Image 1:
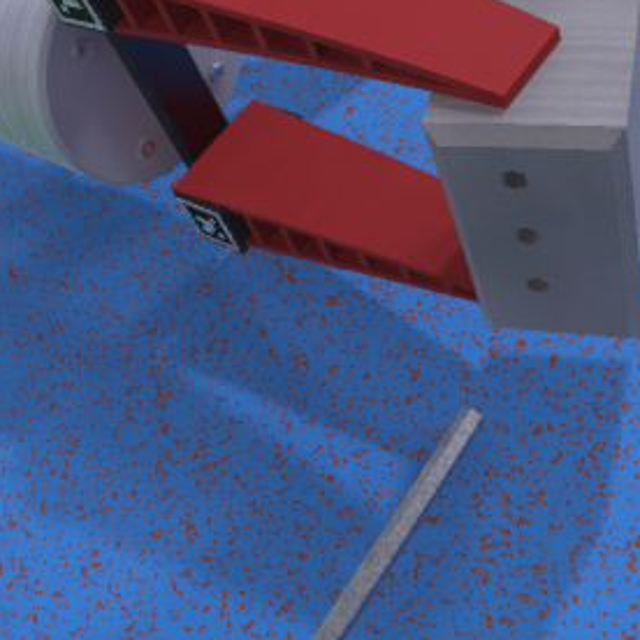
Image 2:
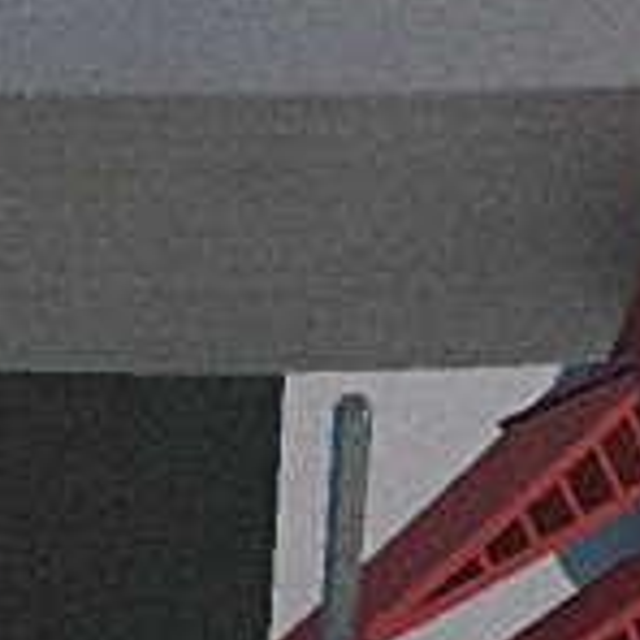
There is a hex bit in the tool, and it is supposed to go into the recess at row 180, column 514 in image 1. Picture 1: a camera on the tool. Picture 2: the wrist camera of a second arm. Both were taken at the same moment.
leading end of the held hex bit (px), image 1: (474, 413)
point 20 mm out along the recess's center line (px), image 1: (491, 283)
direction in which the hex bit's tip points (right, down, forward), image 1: [0.56, -0.80, 0.22]
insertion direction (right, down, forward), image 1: [0.30, -0.88, 0.38]
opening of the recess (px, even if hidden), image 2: (451, 222)
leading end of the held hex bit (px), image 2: (353, 404)
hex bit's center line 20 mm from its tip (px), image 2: (345, 527)
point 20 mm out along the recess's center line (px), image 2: (427, 327)
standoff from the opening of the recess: 38.7 mm
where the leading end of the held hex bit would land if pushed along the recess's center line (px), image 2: (383, 219)
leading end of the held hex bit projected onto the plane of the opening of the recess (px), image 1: (521, 201)
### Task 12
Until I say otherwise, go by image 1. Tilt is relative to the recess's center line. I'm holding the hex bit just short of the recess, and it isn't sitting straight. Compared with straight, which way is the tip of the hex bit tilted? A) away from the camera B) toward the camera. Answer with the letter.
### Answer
B
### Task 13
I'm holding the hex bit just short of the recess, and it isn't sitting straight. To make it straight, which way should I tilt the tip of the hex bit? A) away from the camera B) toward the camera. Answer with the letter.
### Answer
A
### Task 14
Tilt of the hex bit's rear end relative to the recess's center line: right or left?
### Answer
left
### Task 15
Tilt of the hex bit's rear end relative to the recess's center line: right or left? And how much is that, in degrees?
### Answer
18 deg left
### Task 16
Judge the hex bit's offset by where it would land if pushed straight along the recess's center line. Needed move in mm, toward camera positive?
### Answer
4.8 mm
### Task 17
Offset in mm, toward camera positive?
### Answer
-4.8 mm
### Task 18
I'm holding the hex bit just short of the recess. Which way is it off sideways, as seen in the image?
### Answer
Right.
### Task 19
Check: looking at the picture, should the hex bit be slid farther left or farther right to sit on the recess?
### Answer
Farther left
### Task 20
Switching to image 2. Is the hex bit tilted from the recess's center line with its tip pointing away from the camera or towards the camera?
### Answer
away
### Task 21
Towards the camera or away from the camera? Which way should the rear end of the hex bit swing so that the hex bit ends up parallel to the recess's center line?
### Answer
away
